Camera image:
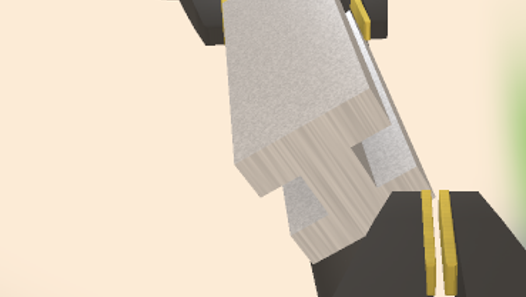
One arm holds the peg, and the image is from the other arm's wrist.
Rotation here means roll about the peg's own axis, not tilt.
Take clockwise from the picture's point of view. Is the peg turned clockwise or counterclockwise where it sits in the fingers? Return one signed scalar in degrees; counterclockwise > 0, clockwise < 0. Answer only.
+29
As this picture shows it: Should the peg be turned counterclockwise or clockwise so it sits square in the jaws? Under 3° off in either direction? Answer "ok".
clockwise
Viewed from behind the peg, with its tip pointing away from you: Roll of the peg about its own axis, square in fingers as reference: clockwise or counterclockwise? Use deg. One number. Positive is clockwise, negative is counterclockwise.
+29
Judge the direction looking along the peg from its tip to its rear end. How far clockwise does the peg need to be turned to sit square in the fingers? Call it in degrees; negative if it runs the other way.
+29
